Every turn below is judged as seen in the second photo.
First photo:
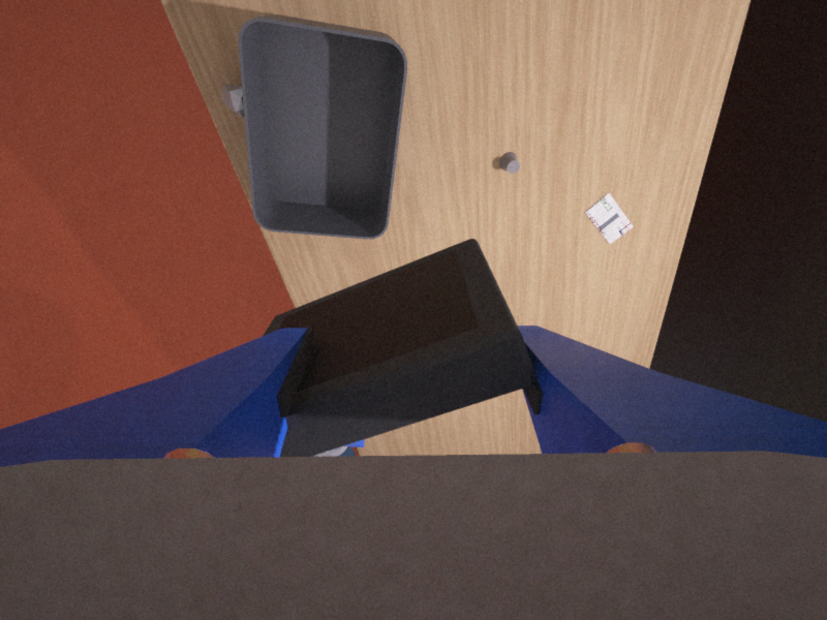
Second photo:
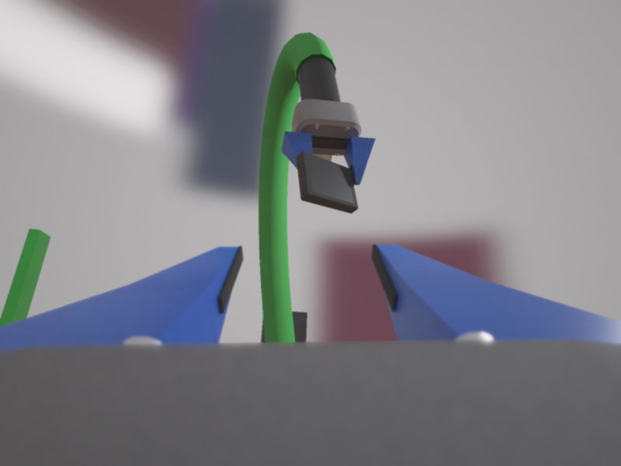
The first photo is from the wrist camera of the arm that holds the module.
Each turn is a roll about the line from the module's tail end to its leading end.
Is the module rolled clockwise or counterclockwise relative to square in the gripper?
clockwise

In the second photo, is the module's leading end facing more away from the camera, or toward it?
toward
